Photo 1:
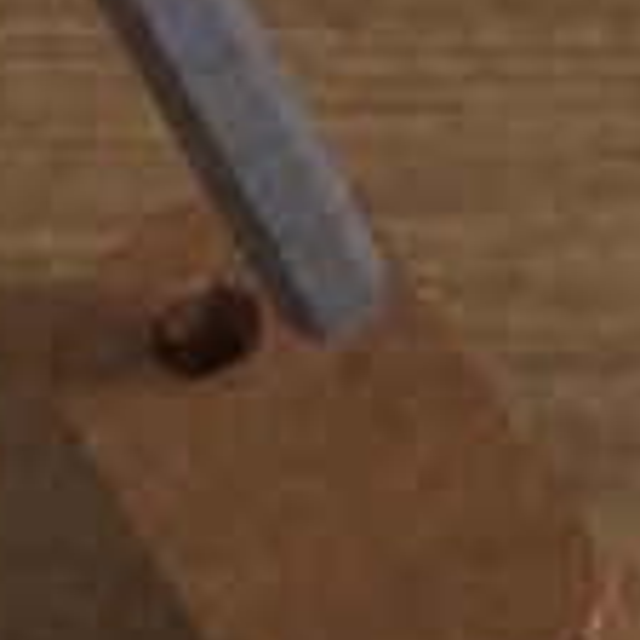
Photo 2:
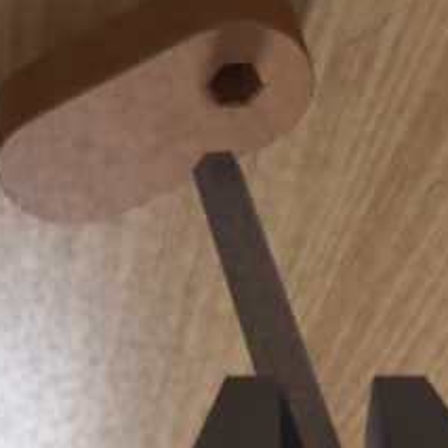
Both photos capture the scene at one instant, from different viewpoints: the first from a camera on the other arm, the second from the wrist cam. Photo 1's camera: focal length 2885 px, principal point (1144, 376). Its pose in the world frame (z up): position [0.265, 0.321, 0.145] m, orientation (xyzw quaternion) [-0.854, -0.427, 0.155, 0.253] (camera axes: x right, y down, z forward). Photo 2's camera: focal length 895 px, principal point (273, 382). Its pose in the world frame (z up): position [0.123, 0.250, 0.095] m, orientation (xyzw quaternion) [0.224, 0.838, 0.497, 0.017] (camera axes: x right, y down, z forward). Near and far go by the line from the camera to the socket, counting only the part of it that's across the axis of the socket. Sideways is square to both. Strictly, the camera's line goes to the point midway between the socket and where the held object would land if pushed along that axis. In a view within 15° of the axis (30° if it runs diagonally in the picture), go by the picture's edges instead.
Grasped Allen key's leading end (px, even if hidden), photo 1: (340, 304)
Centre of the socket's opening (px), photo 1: (203, 327)
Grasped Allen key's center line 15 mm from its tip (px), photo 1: (247, 136)
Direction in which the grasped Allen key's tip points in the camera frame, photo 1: [0.12, 0.60, 0.79]
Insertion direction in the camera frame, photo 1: [0.05, 0.56, 0.82]
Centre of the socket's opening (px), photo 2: (236, 85)
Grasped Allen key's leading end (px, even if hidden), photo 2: (215, 167)
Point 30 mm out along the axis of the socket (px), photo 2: (281, 262)
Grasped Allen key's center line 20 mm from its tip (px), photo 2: (251, 272)
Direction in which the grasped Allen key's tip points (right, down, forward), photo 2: [-0.26, -0.79, 0.55]
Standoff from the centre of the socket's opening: 4.5 mm
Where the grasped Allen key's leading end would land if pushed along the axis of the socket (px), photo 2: (210, 143)
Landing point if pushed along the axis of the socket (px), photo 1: (360, 347)

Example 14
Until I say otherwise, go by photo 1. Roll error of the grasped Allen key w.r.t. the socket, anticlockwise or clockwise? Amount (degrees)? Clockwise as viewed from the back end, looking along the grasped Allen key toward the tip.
2 deg clockwise

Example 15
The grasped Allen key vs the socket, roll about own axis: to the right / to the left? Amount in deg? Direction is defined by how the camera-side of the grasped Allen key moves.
2 deg left

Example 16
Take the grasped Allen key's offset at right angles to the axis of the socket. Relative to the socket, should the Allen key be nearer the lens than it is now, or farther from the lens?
Farther

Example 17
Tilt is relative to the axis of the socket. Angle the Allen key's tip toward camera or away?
away

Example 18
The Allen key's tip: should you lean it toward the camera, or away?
away

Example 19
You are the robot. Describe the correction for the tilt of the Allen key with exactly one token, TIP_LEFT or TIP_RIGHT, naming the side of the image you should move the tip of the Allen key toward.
TIP_LEFT

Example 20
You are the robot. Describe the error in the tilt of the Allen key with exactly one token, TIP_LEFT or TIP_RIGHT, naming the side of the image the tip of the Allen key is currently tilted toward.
TIP_RIGHT
